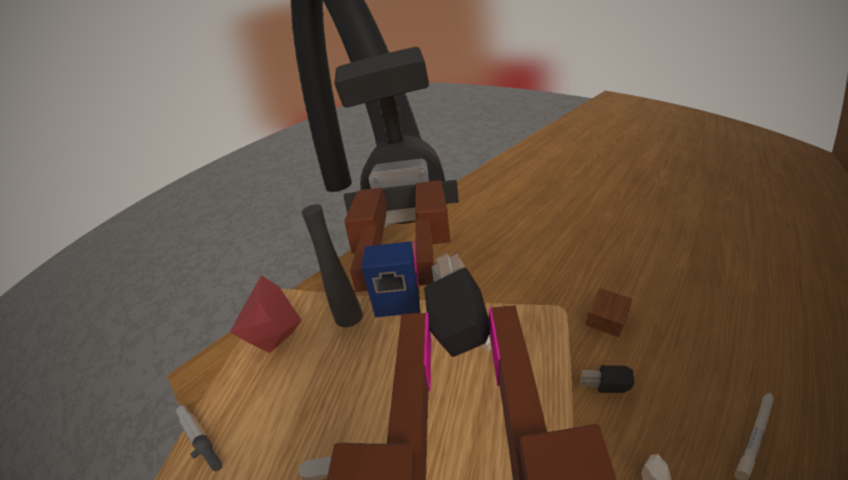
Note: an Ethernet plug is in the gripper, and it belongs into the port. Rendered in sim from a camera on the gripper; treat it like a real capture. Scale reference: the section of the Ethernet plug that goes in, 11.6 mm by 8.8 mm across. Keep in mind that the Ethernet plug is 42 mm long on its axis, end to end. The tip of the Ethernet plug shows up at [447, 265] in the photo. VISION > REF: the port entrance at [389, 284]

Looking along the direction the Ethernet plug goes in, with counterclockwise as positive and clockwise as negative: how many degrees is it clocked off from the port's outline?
24°
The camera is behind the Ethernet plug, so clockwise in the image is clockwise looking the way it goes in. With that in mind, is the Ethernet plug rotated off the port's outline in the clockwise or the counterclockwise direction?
It's rotated off in the counterclockwise direction.
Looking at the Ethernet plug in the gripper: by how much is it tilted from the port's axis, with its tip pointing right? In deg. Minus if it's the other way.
-2
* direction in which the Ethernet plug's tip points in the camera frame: [-0.06, -0.53, 0.84]
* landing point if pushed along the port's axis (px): [446, 258]
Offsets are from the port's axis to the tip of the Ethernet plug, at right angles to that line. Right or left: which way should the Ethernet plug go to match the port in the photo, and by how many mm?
Left, 25.0 mm
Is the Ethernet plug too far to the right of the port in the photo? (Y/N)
Y
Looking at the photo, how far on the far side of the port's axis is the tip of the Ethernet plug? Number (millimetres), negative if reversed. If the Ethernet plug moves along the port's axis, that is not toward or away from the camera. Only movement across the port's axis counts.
-12.5
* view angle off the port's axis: 39 deg
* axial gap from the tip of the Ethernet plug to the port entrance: 4.6 mm
